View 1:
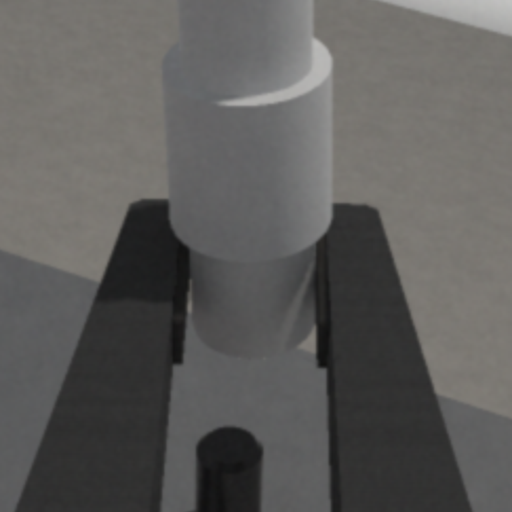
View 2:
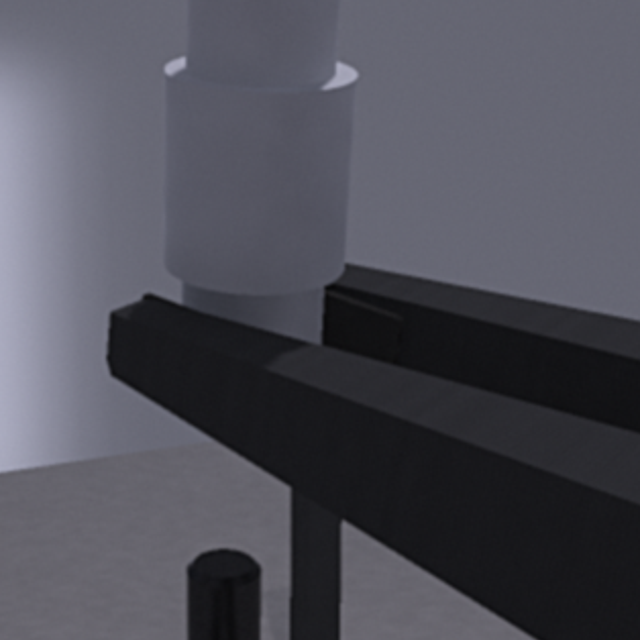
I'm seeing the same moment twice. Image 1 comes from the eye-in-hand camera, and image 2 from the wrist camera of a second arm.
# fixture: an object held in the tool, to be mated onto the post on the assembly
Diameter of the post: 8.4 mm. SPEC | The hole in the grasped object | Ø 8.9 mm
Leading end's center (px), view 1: (254, 319)
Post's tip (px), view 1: (229, 444)
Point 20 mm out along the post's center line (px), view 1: (232, 306)
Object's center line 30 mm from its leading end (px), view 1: (247, 96)
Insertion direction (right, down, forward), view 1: [-0.03, 0.94, 0.35]
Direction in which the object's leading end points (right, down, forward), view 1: [0.01, 0.91, 0.41]
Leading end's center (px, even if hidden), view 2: (248, 395)
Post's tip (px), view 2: (223, 562)
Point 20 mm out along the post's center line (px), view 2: (223, 393)
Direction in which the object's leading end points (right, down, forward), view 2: [-0.03, 0.90, 0.44]
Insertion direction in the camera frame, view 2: [0.00, 0.93, 0.37]
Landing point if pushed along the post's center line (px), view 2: (247, 557)
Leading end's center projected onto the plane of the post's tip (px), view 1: (250, 452)

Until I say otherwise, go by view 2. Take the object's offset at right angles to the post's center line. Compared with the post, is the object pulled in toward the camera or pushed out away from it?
Pushed out

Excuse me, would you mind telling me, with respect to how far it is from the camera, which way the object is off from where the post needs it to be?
Too far from the camera

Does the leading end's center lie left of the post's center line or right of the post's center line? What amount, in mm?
Right, 3 mm

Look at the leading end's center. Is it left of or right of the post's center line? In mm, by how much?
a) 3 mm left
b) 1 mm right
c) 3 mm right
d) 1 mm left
c

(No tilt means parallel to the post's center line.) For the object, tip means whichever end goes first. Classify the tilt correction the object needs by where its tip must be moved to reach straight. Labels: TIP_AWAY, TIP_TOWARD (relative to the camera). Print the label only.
TIP_TOWARD

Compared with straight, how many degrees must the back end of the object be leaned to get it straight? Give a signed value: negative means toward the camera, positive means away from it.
+4°

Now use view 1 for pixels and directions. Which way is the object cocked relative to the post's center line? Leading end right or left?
Right

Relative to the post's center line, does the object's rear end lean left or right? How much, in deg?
Left, 3 degrees
